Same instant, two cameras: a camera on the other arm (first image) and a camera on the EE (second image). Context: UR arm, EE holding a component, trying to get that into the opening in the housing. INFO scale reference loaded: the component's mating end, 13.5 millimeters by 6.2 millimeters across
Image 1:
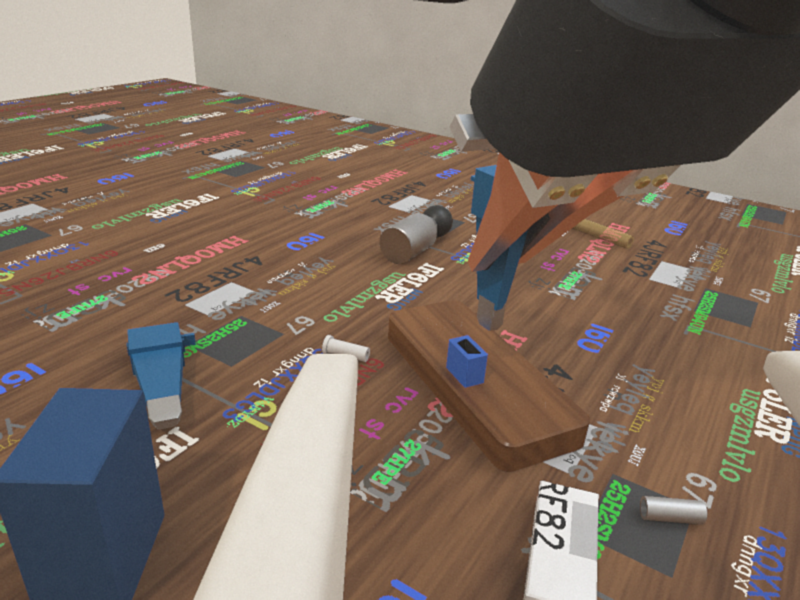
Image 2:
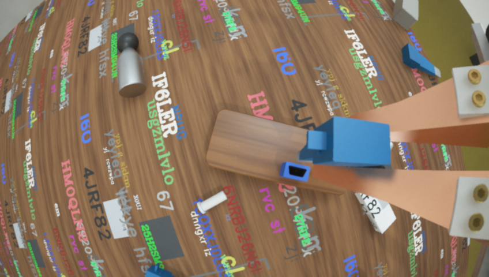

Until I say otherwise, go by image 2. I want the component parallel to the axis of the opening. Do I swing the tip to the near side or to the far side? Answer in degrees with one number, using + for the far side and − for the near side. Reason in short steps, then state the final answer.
Tip at [303, 157]
50 mm back along its center line: [337, 149]
If it were straight, that would be at [337, 149]
The difference has a component of 0.0 px to the near side
At about 1.98 px/mm, that's 0.0 / 1.98 = 0.0 mm
Its rear end leans asin(0.0 / 50) = 0° that way
Final answer: 0

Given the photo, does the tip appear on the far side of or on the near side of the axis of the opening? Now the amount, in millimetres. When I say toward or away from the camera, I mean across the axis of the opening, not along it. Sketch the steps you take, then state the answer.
Image 2: tip at [303, 157], opening at [297, 171]
Image 1: tip at [487, 326], opening at [468, 347]
Let g be the gap along the axis, d the offset away from image 2's camera, and s the offset downward in image 2
s ≈ -8.8 mm
In image 2 it looks 4.5 mm out along the axis: 0.27 g + 0.96 d + 0.11 s = 4.5
In image 1 it looks 10.7 mm out along the axis: 0.85 g - 0.31 d - 0.44 s = 10.7
Solving: g = 9.2 mm, d = 3.1 mm
Final answer: far side, 3.1 mm

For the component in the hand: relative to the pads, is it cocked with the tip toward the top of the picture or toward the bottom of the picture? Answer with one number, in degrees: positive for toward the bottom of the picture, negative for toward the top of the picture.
0
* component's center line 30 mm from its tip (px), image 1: [495, 267]
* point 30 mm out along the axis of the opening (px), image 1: [475, 289]
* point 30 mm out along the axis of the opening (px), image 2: [311, 171]
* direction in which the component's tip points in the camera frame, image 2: [-0.02, 0.16, 0.99]
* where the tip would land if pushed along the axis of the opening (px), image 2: [299, 158]
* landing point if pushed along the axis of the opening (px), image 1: [485, 343]

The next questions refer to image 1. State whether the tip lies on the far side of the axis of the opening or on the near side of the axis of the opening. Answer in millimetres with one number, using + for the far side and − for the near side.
5.6
